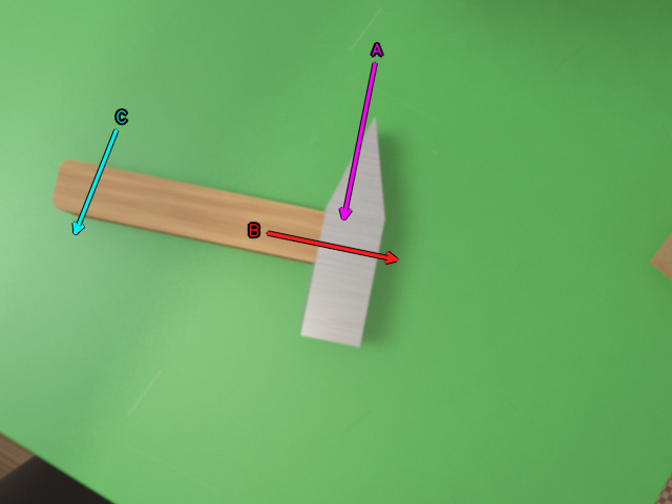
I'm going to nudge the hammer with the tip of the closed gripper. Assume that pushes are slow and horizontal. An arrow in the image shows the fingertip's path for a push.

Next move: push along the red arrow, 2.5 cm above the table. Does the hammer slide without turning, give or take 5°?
Yes

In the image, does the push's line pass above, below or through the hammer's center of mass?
Through it

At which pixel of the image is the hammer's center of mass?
(333, 248)

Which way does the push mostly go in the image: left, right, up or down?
right

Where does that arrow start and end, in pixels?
From (268, 233) to (395, 259)
